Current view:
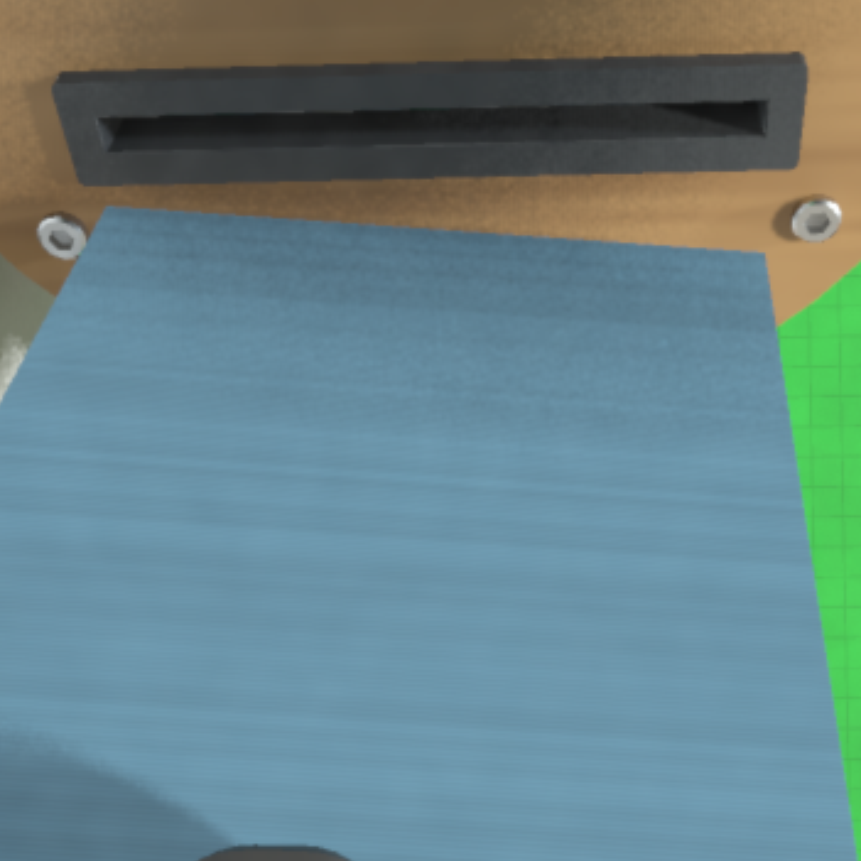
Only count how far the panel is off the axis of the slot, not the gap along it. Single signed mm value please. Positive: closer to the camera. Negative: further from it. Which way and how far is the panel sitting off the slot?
-8.5
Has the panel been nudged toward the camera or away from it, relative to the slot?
Away from it
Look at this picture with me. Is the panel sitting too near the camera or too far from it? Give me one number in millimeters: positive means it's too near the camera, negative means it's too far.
-8.5 mm
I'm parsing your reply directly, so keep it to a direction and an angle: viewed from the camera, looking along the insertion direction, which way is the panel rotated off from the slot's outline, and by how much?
clockwise 5°
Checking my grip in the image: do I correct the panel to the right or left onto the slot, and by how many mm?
Left, 2.0 mm
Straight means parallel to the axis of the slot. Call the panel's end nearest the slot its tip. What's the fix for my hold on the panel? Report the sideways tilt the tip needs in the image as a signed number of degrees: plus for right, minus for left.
-2°
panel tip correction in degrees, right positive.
-2
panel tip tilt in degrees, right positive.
2
